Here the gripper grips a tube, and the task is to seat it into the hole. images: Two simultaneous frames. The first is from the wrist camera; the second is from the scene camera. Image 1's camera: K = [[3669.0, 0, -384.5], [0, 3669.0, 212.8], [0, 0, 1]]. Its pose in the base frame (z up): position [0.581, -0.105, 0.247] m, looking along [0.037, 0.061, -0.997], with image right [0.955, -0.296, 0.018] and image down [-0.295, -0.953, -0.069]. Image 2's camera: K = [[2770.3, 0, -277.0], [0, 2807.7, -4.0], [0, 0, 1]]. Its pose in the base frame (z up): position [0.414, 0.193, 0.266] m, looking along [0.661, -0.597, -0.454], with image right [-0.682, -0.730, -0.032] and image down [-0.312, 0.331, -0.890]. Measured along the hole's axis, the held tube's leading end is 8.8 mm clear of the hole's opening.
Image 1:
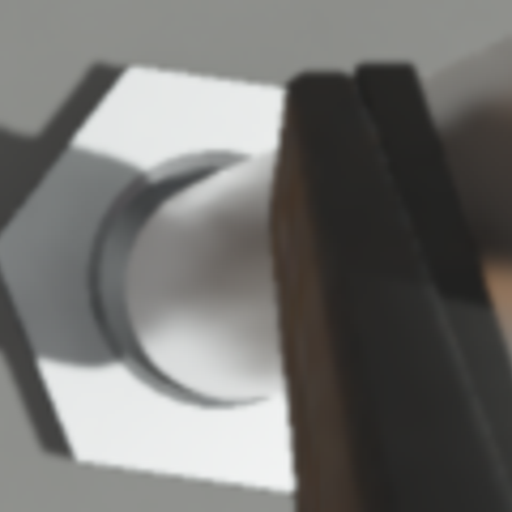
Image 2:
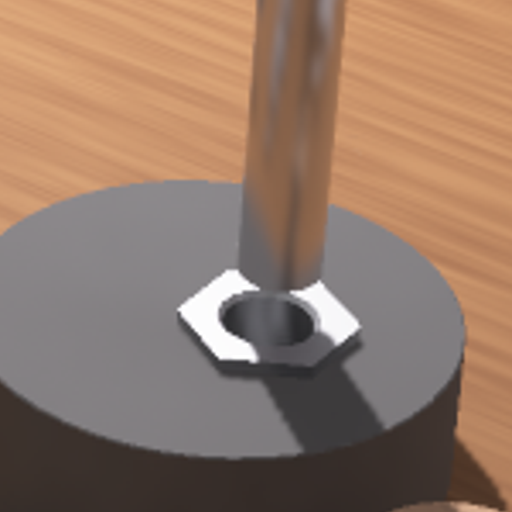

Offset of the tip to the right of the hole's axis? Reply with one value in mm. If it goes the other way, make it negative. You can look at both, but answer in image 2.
1.1

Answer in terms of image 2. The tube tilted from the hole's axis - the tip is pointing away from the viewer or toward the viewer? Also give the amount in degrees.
1° away

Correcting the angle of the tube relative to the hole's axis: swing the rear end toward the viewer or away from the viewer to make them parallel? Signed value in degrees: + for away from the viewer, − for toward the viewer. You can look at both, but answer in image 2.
1
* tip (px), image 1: [236, 288]
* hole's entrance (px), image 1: [217, 279]
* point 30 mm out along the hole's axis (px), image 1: [321, 249]
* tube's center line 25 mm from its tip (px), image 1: [318, 265]
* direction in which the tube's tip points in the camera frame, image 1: [0.00, 0.07, 1.00]
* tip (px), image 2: [279, 268]
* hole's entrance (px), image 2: [268, 317]
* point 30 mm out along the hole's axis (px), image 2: [280, 146]
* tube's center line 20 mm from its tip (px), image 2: [288, 154]
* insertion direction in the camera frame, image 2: [0.03, 0.89, 0.45]
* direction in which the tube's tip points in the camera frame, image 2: [0.02, 0.88, 0.47]
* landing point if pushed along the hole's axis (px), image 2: [275, 317]
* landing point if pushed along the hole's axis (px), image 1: [209, 295]
